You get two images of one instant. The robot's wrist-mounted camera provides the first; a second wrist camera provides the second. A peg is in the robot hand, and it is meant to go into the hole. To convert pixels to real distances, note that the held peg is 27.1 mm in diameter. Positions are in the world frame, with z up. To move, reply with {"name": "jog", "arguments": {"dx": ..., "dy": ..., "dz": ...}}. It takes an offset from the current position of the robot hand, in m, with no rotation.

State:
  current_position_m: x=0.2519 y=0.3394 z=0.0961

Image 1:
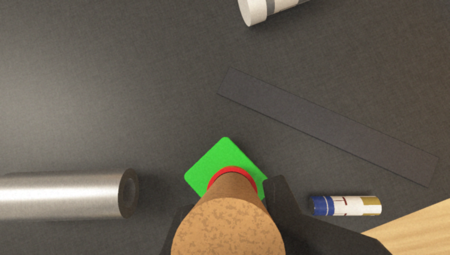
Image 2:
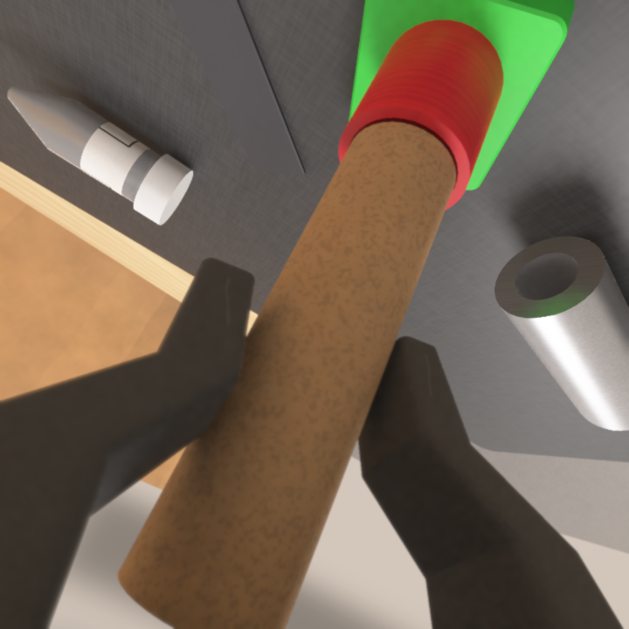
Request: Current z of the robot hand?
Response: 0.0961 m
